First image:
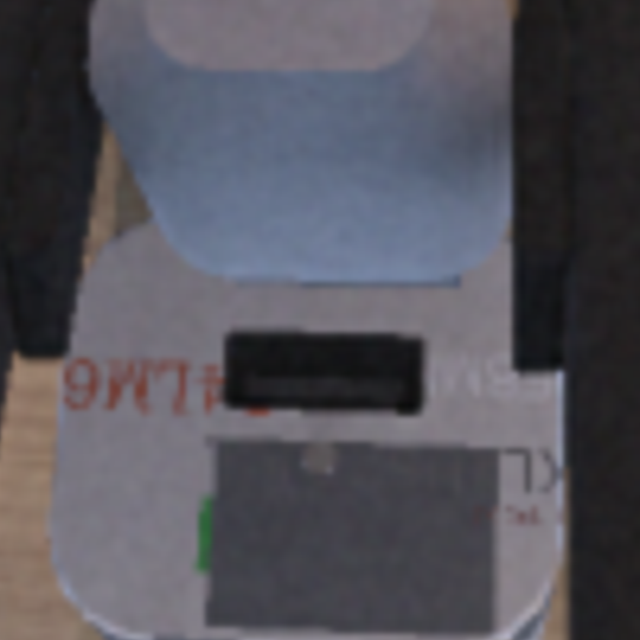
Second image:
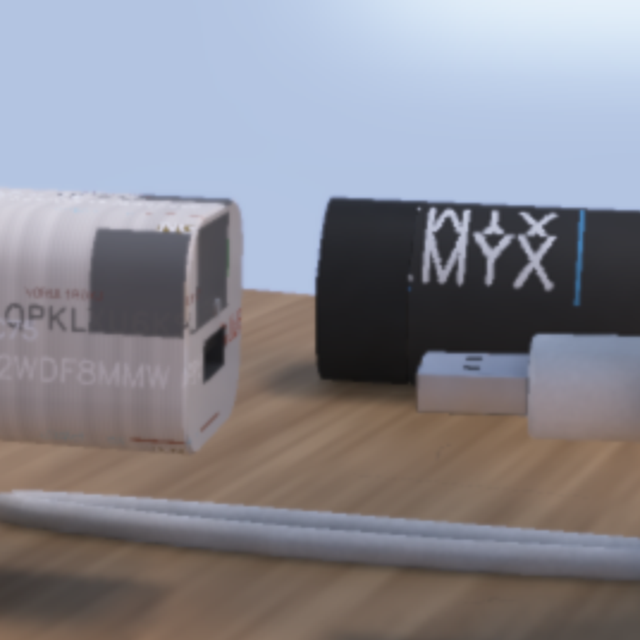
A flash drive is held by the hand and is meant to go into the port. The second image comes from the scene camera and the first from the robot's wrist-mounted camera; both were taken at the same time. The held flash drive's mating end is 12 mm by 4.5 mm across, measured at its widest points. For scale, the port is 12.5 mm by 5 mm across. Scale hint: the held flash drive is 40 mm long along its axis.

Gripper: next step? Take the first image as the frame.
Shift the flash drive 2.3 mm left and 1.1 mm down in the image. Then slide it straight in.
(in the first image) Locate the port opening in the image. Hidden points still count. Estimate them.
(324, 371)
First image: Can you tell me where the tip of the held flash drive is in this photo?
(349, 247)
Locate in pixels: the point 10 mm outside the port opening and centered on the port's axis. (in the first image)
(317, 331)
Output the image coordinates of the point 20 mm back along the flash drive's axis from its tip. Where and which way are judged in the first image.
(322, 140)
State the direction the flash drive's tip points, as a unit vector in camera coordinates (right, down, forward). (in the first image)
[0.05, 0.38, 0.92]
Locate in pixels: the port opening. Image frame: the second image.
(214, 353)
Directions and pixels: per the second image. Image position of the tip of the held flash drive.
(420, 381)
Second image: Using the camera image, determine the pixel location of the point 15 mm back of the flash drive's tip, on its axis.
(558, 386)
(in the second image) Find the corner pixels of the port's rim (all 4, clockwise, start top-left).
(203, 341), (225, 323), (224, 365), (202, 385)
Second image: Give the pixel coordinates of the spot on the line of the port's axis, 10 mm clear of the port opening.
(301, 359)
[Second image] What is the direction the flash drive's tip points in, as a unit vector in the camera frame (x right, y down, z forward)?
[-0.98, -0.03, 0.18]
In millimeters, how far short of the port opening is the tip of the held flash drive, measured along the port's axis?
23.7 mm
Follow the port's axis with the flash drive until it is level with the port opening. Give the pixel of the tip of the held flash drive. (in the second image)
(210, 368)
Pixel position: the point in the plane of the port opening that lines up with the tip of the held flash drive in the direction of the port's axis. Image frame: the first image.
(361, 353)
